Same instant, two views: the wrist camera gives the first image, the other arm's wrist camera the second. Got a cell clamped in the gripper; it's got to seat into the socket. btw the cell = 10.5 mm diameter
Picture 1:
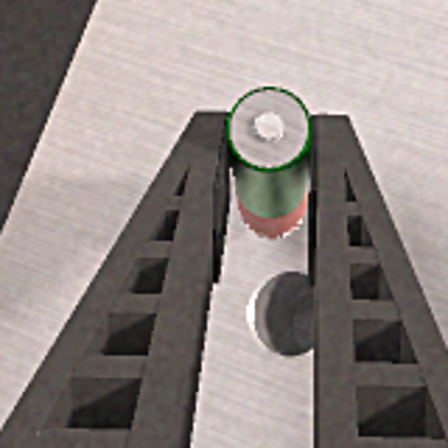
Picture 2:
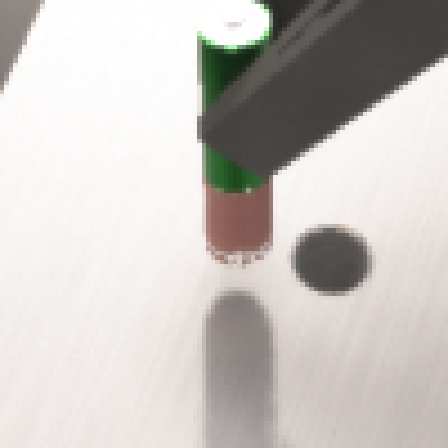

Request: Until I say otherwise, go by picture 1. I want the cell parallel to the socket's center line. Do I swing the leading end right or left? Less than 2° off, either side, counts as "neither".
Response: right
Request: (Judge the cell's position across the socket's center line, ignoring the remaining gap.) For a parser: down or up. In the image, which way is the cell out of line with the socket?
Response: up
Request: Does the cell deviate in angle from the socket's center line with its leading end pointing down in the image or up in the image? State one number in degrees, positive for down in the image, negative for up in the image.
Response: 3.3
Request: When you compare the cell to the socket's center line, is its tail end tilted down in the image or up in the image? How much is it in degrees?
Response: up, 3.3°
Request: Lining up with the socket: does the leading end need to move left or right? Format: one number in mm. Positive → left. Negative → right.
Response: -1.3
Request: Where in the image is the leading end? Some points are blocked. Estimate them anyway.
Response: (272, 203)
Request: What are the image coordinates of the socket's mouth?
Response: (290, 313)
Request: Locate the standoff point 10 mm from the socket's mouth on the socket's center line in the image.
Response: (274, 308)
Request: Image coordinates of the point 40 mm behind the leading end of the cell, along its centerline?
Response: (269, 136)
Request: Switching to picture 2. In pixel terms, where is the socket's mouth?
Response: (331, 259)
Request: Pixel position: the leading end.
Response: (238, 243)
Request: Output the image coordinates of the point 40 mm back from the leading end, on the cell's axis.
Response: (233, 43)
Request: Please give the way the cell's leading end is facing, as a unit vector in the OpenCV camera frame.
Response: [0.07, 0.66, 0.75]
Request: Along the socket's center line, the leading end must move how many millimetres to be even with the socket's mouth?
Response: 6.9 mm
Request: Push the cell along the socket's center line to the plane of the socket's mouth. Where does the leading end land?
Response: (237, 266)
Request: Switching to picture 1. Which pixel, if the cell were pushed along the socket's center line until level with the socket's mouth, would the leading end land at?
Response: (283, 210)
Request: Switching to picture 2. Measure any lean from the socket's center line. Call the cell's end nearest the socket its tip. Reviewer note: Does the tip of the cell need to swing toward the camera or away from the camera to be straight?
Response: The tip needs to swing 13.2° away from the camera.
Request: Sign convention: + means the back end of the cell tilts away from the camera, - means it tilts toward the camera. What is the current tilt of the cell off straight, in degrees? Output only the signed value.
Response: +13.2
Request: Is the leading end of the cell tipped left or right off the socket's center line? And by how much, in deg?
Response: right, 5.1°
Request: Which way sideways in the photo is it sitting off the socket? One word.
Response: left
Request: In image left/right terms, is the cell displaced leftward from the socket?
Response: Yes
